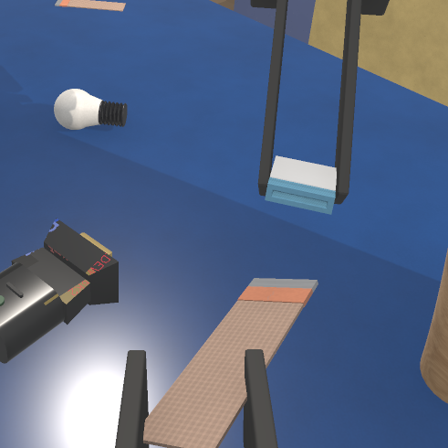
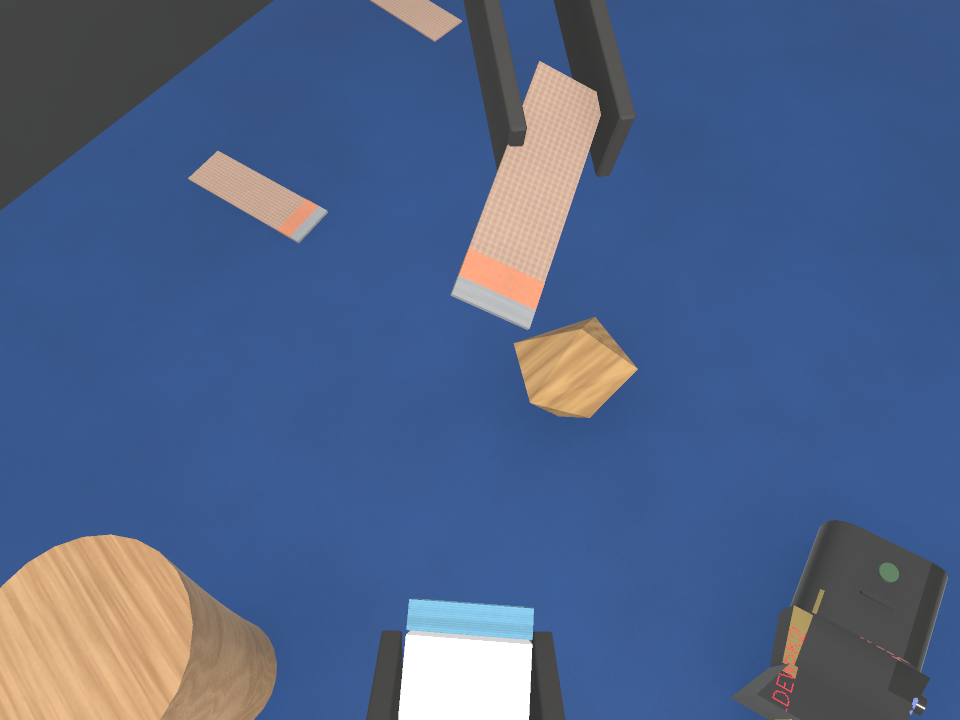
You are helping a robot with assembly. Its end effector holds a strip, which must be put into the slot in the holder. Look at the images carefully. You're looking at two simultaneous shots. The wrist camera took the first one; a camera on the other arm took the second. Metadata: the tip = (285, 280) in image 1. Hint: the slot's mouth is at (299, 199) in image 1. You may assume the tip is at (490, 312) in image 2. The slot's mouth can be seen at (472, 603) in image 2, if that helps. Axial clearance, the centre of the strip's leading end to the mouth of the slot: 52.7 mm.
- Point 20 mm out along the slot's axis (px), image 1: (293, 229)
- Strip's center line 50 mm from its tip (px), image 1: (186, 423)
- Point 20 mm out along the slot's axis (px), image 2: (480, 487)
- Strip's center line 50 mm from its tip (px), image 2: (565, 102)
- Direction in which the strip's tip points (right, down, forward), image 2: [-0.32, 0.90, -0.29]
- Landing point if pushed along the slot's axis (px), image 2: (470, 603)
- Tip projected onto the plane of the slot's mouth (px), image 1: (301, 187)
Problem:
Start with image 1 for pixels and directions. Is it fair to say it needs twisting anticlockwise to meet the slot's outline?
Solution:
No
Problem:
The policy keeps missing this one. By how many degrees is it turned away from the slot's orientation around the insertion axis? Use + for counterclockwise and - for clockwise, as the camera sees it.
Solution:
23°
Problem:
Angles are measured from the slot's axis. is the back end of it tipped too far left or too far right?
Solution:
left
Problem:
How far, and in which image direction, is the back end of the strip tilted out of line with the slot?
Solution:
15° to the left
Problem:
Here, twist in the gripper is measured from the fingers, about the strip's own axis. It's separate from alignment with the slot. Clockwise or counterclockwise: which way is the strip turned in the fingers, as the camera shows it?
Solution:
counterclockwise
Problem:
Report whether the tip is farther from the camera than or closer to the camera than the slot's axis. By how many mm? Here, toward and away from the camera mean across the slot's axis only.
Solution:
Closer, 4.2 mm
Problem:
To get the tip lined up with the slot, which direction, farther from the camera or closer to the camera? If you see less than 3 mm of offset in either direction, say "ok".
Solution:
Farther
